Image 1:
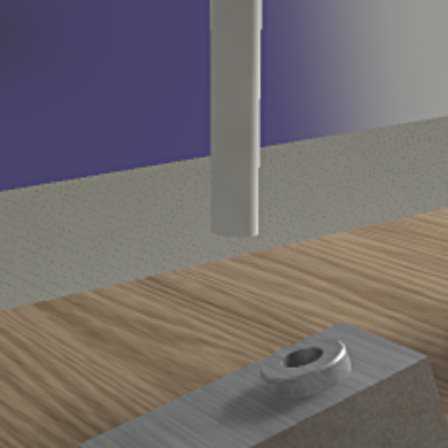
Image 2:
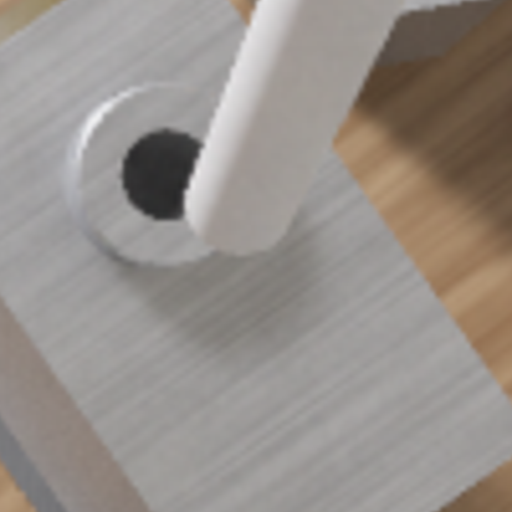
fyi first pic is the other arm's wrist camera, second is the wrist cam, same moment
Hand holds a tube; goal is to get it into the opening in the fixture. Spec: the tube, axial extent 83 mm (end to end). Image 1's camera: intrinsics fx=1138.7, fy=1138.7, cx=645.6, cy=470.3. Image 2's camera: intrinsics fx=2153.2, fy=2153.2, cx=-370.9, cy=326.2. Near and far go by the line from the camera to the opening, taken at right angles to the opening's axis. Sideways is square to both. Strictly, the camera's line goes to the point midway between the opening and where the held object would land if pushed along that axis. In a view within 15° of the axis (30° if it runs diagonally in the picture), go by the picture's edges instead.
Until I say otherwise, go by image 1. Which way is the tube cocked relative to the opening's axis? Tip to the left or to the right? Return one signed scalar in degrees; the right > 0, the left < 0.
-20
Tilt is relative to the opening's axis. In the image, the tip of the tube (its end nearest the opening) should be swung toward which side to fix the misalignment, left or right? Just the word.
right
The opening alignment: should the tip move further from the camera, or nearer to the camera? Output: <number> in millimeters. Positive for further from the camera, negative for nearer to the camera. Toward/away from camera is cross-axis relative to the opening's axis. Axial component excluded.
-2.5
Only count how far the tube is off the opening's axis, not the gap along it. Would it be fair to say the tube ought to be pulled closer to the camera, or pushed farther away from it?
pulled
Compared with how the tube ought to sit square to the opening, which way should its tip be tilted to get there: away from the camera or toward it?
Away from the camera
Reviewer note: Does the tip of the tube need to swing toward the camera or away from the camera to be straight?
The tip needs to swing 2° away from the camera.
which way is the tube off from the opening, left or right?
left
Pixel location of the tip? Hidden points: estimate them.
[234, 232]
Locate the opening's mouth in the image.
[302, 357]
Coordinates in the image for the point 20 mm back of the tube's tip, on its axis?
[235, 124]
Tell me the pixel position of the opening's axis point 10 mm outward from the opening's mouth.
[286, 312]
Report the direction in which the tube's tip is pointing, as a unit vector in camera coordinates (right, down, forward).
[-0.15, 0.91, 0.38]
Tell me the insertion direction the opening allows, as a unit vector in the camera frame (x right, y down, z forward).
[0.15, 0.83, 0.53]
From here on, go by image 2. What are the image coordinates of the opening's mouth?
[167, 175]
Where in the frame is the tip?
[238, 206]
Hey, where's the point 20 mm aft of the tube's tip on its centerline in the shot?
[284, 103]
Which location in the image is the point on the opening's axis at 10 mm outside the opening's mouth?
[196, 166]
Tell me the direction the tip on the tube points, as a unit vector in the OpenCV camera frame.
[0.10, 0.32, 0.94]
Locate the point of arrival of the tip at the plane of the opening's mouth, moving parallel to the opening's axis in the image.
[152, 223]
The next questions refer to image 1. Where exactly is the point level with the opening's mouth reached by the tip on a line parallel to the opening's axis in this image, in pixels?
[280, 359]
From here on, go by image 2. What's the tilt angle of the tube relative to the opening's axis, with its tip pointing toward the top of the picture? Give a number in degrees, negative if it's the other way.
-20
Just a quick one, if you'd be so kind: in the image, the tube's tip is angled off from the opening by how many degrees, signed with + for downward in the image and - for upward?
+20°
